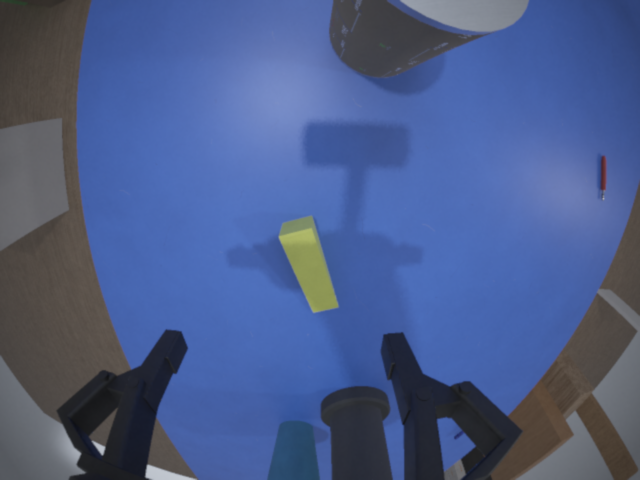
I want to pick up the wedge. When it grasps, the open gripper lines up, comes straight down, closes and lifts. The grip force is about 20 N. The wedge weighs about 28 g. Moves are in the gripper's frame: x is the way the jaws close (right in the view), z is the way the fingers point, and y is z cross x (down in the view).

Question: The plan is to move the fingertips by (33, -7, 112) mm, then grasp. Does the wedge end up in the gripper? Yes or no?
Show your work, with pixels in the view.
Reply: Open fingertips: (284, 224) and (394, 223)
Their height above the table: 10 mm
Way in: a finger hits the wedge at (281, 238).
Answer: No

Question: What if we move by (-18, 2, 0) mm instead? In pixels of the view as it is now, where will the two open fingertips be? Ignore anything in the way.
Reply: (153, 338) and (337, 348)

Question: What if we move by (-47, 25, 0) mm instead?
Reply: (126, 362) and (271, 381)

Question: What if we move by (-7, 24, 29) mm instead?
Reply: (204, 334) and (352, 336)

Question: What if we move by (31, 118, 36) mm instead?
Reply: (286, 412) and (390, 408)
